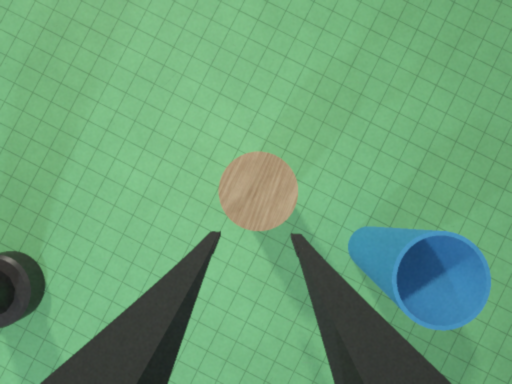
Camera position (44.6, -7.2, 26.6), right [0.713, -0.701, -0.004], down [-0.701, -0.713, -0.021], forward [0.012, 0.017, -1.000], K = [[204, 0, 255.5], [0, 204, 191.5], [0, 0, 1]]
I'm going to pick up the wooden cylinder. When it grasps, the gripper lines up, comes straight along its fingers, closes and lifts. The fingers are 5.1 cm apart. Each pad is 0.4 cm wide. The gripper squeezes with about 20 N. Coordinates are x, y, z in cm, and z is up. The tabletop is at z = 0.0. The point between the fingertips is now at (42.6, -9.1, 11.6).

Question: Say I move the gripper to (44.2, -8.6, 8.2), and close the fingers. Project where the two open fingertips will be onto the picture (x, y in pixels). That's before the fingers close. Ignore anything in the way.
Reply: (236, 209) and (293, 211)

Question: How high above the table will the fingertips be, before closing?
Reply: 8.2 cm

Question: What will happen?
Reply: A finger hits the wooden cylinder on the way in.

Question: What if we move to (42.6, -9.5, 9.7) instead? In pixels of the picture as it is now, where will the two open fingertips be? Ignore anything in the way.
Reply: (228, 232) and (289, 234)

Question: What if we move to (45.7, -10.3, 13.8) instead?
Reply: (264, 218) and (345, 220)

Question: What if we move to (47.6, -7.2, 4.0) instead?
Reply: (252, 176) and (298, 177)

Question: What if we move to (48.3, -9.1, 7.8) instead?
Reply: (272, 181) and (328, 183)
